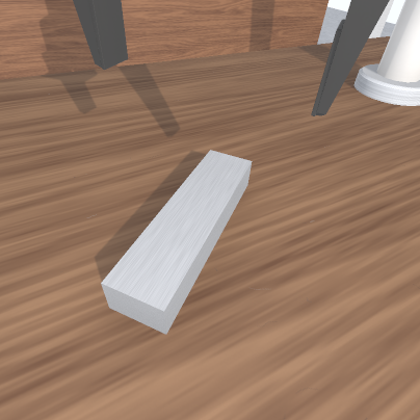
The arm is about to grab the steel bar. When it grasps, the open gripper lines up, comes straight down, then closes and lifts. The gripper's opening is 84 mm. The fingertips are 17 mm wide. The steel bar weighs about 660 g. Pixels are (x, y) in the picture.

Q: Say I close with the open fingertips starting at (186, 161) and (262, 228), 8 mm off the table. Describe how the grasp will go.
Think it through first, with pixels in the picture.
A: Way in: clear.
The fingers overlap it by 13 mm from their tips.
Width at the pads: 44 mm
Once gripped, the pads press on it about 20° from head-on.
Weight: about 660 g
Center of mass: (193, 221), 39 mm horizontally from the middle of where it's gripped
That's more twist than the pads can resist.
Answer: It swings in the fingers, since they grip too far from its center of mass.
